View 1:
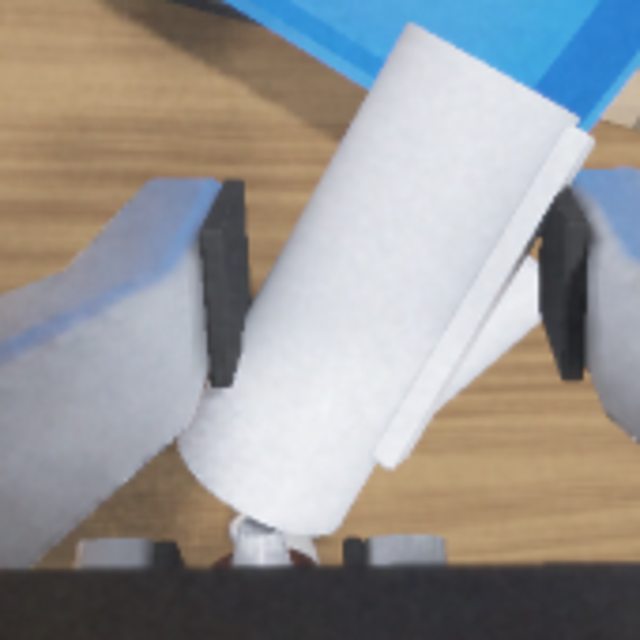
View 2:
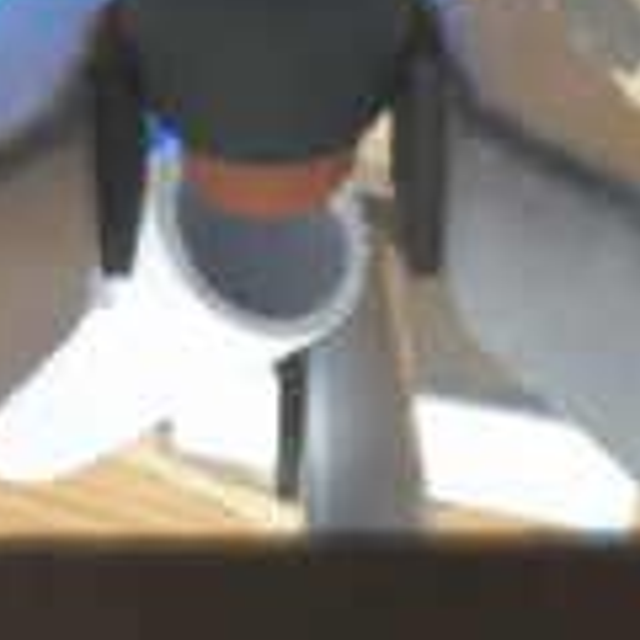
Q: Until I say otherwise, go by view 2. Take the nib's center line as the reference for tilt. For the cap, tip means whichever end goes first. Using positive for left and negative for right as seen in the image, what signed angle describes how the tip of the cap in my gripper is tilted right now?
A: -31°
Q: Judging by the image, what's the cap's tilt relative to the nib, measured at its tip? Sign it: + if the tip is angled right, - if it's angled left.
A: 31°
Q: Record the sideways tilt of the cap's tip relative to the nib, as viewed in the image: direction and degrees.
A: Right, 31°
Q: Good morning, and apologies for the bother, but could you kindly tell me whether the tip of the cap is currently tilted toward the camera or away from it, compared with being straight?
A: Toward
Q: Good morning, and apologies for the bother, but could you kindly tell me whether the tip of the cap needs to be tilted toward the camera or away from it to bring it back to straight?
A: Away
